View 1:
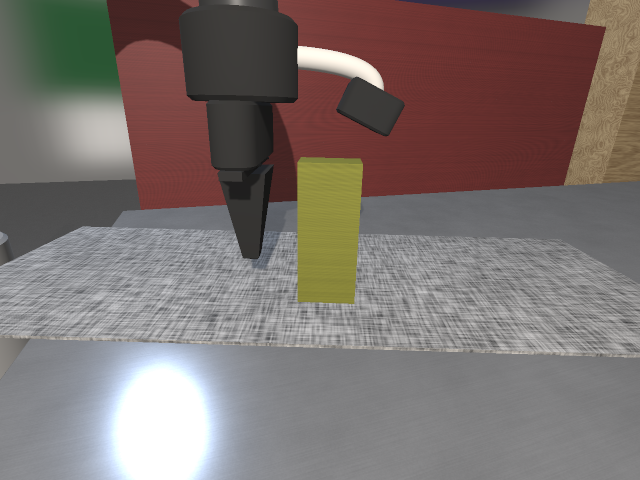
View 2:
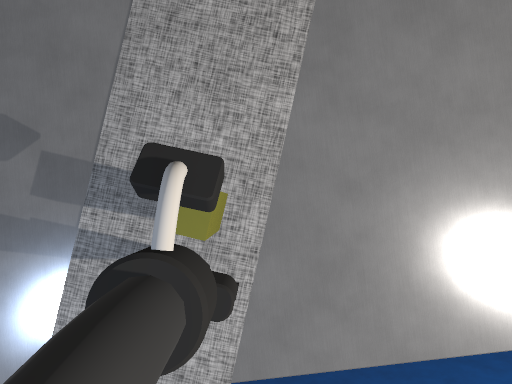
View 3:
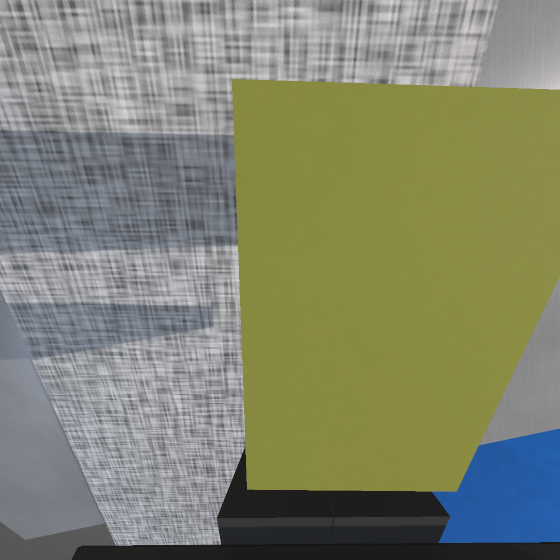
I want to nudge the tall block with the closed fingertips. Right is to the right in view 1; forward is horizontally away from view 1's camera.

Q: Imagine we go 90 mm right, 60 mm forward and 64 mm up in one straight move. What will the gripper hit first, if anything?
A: The tall block
